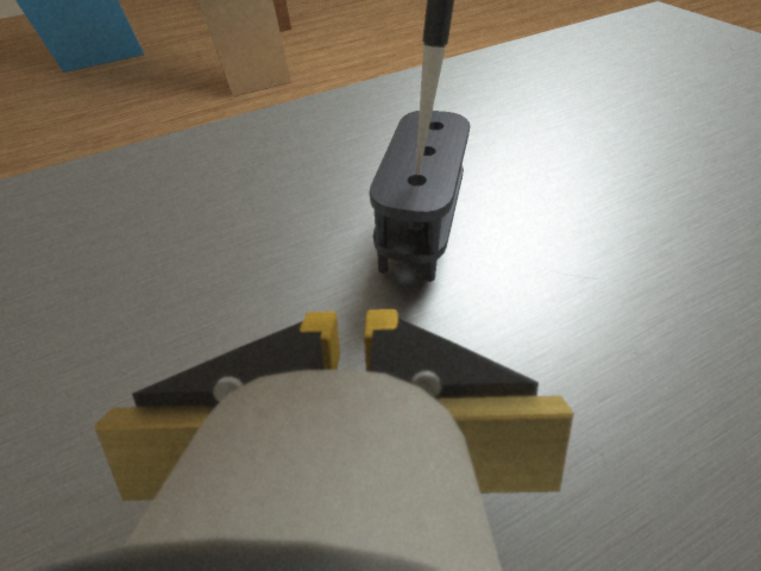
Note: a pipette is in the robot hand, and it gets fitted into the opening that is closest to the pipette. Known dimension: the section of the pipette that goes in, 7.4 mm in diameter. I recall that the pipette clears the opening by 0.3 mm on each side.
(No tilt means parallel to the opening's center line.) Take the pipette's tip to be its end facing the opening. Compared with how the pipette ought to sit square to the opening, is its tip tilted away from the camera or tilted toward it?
Toward it
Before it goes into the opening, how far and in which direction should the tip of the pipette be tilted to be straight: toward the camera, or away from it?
14° away from the camera
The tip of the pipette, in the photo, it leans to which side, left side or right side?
left
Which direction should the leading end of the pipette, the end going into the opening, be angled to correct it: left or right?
right
